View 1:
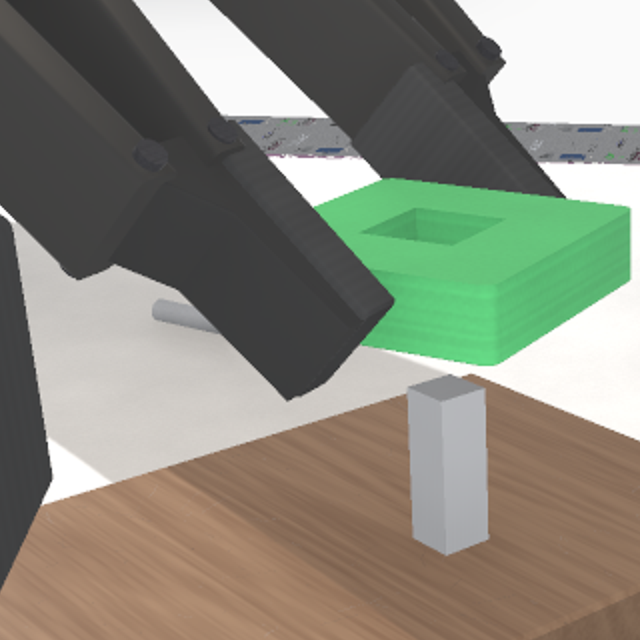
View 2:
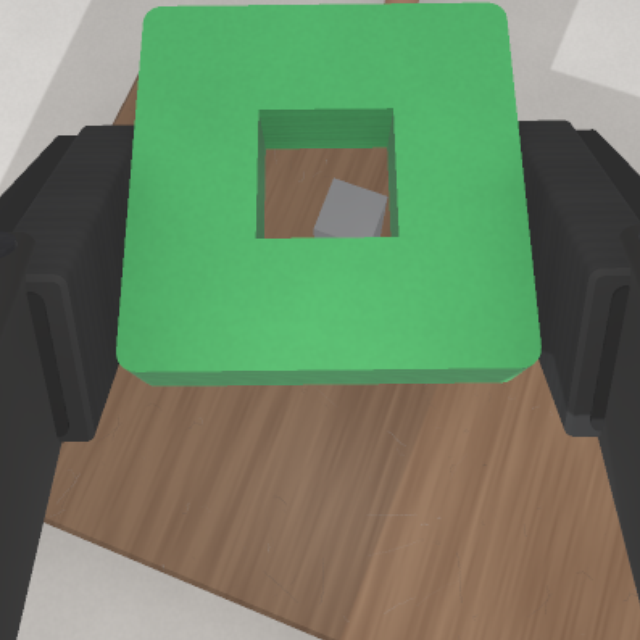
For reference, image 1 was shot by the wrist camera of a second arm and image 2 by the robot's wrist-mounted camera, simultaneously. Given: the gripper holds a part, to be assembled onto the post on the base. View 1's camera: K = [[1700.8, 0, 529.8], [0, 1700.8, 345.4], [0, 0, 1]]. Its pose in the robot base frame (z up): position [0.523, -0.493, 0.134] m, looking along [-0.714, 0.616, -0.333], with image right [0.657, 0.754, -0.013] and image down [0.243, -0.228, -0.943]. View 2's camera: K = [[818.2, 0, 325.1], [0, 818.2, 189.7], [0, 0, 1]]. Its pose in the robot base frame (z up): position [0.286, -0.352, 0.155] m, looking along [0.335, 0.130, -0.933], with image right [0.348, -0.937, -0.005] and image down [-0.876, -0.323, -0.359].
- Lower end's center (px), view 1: (435, 299)

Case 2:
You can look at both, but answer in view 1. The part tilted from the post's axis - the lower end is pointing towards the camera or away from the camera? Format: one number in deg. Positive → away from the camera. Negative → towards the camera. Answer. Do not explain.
0.0
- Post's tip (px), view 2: (350, 212)

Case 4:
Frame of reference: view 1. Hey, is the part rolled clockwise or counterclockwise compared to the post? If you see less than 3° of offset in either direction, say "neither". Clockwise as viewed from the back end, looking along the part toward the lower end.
Counterclockwise
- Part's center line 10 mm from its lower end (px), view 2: (326, 177)
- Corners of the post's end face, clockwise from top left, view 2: (333, 178), (387, 196), (368, 248), (313, 228)
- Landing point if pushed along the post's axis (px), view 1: (438, 376)
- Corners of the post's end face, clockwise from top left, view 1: (407, 387), (450, 373), (485, 388), (441, 401)
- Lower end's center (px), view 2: (327, 205)
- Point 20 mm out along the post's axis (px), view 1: (442, 265)

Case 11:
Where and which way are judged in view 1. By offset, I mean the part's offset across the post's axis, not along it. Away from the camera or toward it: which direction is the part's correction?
Toward the camera.

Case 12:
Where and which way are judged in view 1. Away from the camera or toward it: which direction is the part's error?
Away from the camera.
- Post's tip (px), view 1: (445, 387)
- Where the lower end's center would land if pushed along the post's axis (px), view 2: (327, 235)
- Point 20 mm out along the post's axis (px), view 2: (354, 160)
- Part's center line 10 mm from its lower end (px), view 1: (433, 238)

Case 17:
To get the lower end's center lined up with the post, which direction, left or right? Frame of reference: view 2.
Right

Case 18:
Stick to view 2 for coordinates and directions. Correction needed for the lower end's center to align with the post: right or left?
Right
